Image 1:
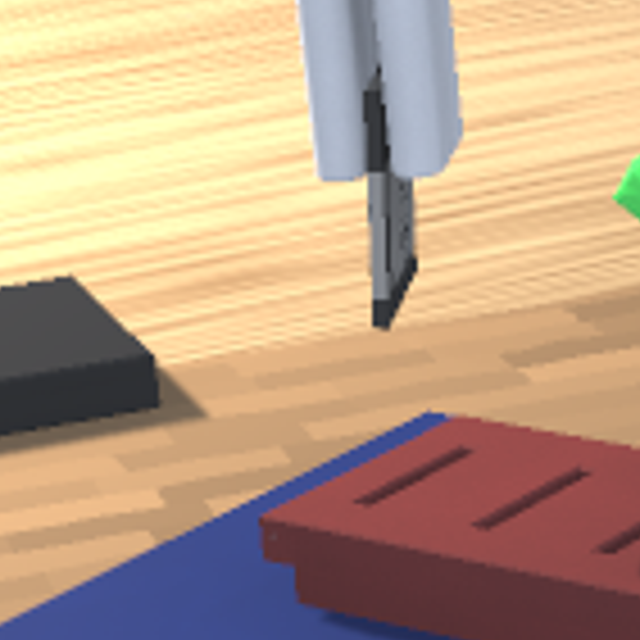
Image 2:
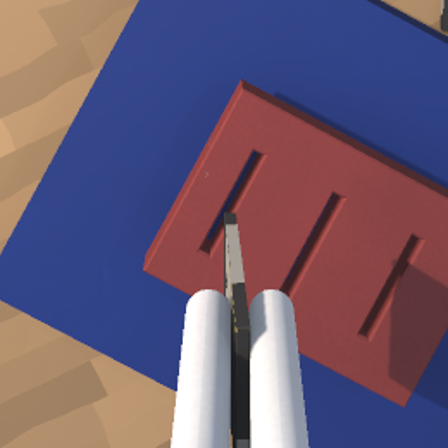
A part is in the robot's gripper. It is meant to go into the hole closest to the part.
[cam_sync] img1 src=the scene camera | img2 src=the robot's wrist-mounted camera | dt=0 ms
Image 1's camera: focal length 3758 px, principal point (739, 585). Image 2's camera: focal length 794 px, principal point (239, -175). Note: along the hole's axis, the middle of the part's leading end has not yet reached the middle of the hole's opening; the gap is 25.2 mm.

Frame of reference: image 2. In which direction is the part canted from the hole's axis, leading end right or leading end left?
left

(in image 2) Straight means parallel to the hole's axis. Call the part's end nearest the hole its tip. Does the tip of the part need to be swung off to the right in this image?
Yes.

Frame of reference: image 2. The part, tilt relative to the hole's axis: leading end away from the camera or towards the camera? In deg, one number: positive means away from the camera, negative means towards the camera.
-1

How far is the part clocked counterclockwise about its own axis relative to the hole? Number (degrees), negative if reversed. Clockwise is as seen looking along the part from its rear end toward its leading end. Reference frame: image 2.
+29

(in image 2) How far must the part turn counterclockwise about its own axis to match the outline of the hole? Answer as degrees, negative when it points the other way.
-29
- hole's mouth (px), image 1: (417, 474)
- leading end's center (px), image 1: (395, 300)
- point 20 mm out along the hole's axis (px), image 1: (406, 334)
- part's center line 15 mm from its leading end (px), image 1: (391, 192)
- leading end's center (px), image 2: (230, 276)
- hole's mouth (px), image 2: (232, 203)
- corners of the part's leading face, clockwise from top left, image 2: (224, 212), (235, 212), (235, 341), (224, 341)
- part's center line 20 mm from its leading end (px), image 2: (237, 352)
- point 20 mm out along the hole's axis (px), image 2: (234, 254)
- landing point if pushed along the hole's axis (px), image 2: (228, 209)
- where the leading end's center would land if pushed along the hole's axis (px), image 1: (410, 477)

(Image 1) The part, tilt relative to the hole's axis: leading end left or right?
left

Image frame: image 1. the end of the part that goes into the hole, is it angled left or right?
left
